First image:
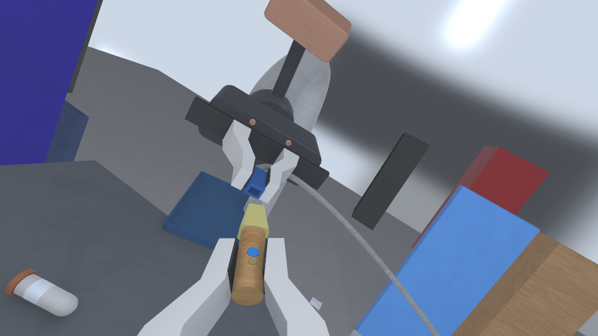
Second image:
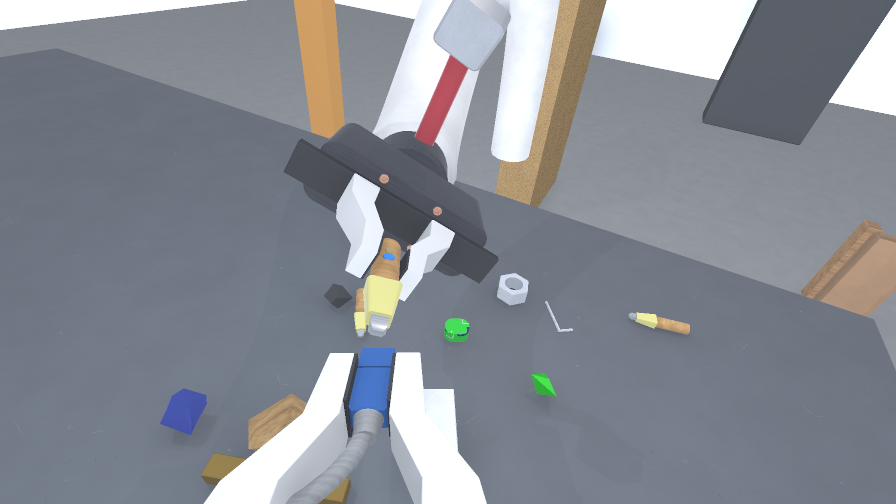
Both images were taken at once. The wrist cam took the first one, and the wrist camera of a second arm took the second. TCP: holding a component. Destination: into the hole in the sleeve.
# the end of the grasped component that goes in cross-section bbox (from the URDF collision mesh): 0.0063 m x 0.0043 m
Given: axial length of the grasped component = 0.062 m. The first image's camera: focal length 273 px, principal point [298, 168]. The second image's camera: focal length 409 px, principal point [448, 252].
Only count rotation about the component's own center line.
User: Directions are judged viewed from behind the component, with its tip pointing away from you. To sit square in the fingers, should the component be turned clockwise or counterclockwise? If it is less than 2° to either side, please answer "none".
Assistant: Counterclockwise
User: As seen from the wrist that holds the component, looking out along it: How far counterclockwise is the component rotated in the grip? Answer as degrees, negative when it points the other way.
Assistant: -15
